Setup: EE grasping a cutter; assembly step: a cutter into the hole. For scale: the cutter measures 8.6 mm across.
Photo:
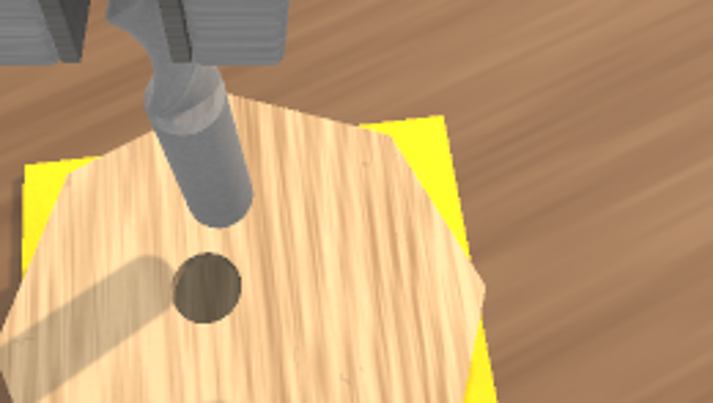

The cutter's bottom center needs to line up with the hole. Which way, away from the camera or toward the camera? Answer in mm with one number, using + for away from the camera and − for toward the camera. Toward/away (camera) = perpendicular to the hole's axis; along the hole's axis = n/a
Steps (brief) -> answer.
Bottom at (220, 197), hole at (206, 287)
Gap along the axis ≈ 13.6 mm
Pushed straight in, it lands at (229, 231)
Its miss has a component of 45.7 px away from the camera
Scale that way ≈ 7.07 px/mm
Offset = 45.7 / 7.07 = 6.5 mm
Final answer: -6.5
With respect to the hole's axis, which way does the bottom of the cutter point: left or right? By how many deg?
right, 2°
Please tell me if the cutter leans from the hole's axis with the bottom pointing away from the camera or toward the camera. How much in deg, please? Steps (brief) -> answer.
If it were straight, the cutter would be seen about 21° from end-on
It's seen about 19° from end-on
Its rear end leans 21 - 19 = 2° toward the camera, so its bottom points away from the camera
Final answer: away, 2°
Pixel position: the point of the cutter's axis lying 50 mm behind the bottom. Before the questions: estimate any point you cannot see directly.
(161, 30)
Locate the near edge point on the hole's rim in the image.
(216, 321)
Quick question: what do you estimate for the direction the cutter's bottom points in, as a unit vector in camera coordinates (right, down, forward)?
[0.02, 0.52, 0.85]
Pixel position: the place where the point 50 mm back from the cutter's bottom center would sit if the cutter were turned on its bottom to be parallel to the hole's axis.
(173, 13)
